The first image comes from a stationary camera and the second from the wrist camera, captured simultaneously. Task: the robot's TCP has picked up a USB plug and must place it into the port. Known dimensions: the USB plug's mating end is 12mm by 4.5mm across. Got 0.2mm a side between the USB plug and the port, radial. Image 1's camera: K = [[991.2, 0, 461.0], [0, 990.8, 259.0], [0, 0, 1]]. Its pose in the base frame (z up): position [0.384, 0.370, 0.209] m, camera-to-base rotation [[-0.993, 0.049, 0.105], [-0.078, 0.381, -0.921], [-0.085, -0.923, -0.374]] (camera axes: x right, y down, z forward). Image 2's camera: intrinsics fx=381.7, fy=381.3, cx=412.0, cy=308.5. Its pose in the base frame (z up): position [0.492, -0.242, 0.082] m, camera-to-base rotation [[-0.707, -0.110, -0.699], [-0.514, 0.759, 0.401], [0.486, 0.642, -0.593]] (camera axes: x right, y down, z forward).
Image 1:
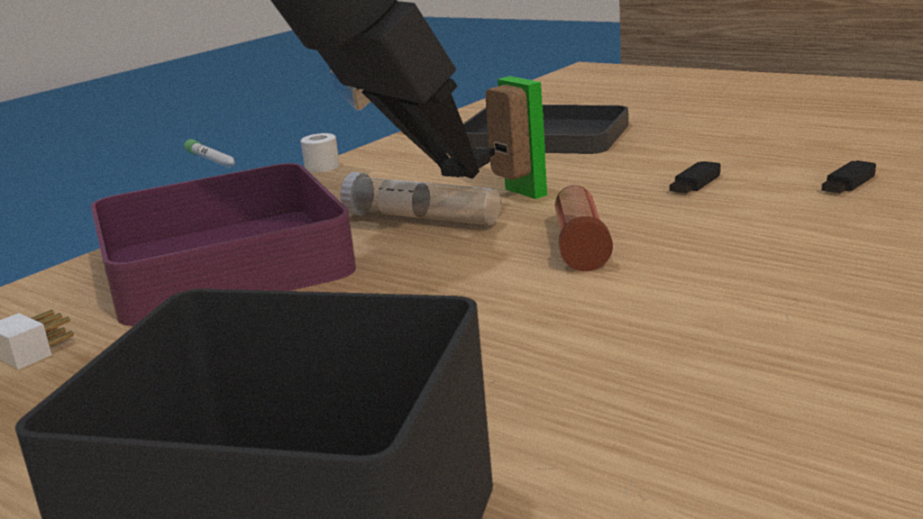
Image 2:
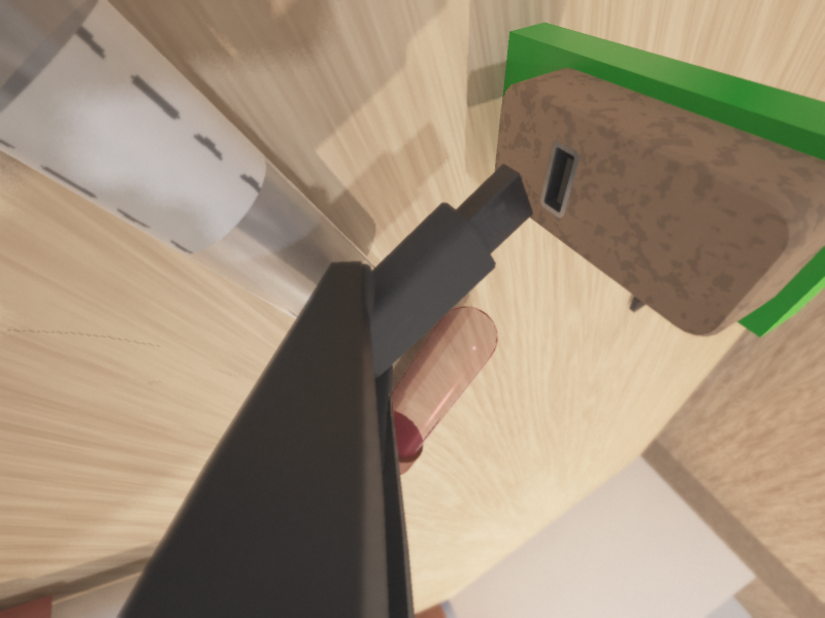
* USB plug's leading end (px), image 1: (486, 150)
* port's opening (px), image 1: (501, 147)
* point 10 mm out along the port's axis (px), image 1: (488, 151)
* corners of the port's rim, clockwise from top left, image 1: (494, 142), (506, 145), (507, 153), (495, 149)
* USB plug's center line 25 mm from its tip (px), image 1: (469, 160)
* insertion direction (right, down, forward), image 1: [0.81, -0.28, 0.52]
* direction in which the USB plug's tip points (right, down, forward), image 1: [0.45, -0.33, 0.83]
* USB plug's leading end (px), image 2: (519, 189)
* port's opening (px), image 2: (558, 181)
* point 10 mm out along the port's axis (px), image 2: (517, 197)
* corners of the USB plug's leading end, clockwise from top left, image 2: (502, 162), (520, 172), (534, 213), (518, 203)
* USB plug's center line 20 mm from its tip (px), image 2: (441, 264)
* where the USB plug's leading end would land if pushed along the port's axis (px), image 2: (561, 172)
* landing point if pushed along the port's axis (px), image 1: (499, 147)
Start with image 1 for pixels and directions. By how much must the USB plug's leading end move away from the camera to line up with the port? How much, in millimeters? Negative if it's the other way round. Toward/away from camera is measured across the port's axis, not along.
-2
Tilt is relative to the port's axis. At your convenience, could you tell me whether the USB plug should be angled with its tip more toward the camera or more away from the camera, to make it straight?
Toward
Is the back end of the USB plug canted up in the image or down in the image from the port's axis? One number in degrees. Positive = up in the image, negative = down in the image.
-7
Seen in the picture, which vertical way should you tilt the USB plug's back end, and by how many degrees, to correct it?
Up, 7°
